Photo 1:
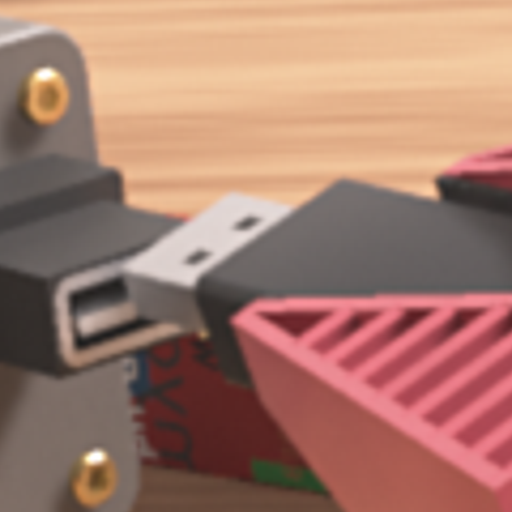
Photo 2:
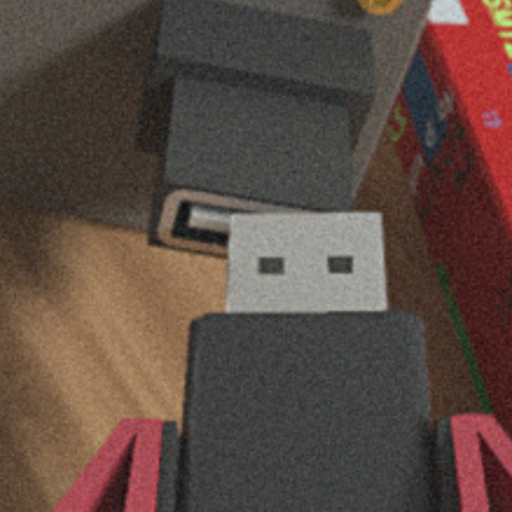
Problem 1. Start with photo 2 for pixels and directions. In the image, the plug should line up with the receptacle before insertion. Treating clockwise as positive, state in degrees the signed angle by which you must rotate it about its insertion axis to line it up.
+15°
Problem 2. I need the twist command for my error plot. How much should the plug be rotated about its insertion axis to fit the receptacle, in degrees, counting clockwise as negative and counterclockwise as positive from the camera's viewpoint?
-15°
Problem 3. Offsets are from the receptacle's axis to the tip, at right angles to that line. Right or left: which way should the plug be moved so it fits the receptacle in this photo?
left
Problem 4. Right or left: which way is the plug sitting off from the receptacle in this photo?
right
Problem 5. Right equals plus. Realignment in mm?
-5 mm
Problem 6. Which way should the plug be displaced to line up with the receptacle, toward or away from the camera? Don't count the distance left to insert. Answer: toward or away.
away
